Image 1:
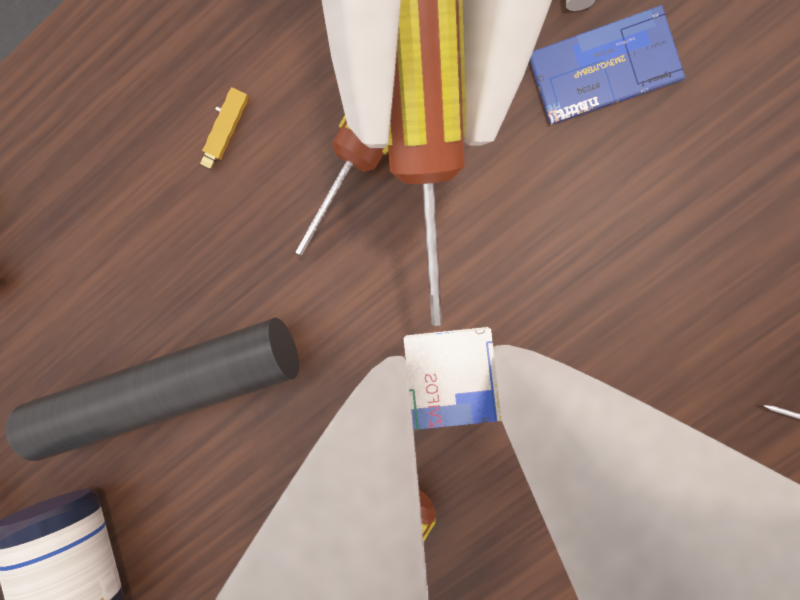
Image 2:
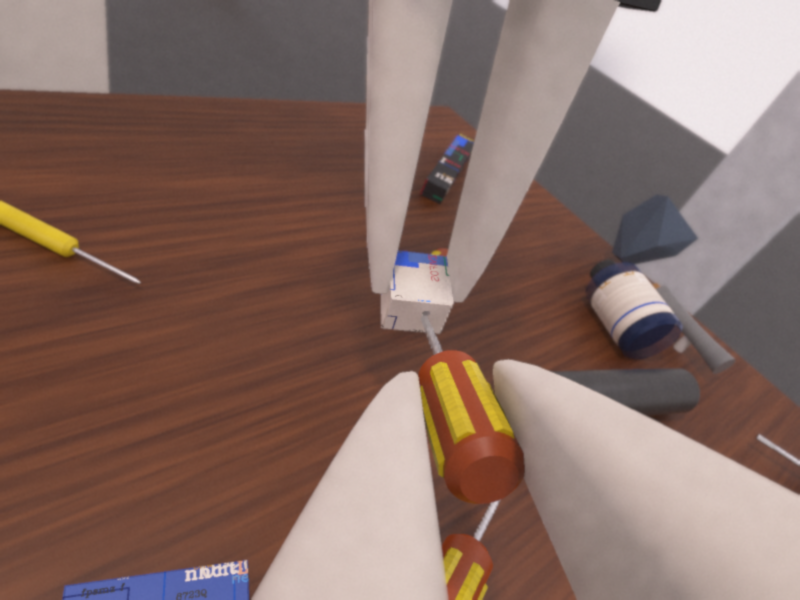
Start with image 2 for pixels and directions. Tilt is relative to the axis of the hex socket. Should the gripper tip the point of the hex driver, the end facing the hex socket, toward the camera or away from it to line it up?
Toward the camera

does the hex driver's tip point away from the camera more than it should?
yes

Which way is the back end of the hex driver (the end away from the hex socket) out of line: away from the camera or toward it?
Toward it

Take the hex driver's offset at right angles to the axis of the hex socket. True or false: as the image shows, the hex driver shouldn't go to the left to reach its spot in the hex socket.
True

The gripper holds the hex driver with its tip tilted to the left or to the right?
The tip is tilted to the left.

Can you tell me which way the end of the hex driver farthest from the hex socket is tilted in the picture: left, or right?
Right

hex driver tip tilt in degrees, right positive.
-7
